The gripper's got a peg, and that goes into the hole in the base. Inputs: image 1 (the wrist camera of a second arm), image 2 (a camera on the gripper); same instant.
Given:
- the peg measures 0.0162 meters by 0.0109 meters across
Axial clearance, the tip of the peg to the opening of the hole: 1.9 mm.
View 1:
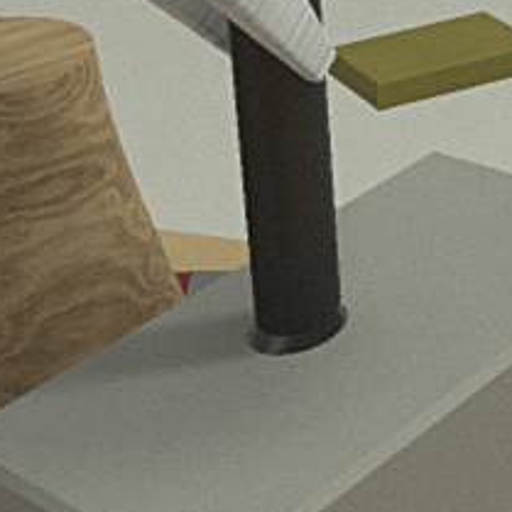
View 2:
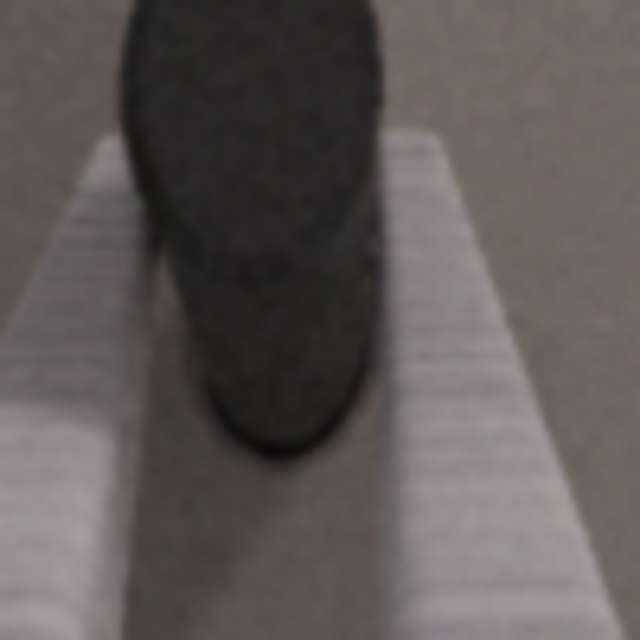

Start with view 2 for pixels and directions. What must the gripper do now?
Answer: It's lined up and straight, so push it straight in.
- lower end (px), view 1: [298, 314]
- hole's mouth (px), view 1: [297, 325]
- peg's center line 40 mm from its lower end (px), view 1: [280, 79]
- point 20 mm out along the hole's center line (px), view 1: [288, 212]
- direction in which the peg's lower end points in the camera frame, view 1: [0.10, 0.91, 0.39]
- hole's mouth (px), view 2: [282, 321]
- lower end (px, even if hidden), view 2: [283, 311]
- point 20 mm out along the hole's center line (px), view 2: [276, 279]
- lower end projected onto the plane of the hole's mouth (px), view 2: [284, 315]
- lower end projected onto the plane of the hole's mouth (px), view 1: [299, 325]
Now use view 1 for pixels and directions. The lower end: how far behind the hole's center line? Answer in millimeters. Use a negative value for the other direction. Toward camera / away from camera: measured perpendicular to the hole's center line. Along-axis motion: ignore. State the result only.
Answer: 0.2
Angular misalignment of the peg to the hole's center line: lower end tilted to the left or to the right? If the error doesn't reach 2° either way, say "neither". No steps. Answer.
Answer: neither
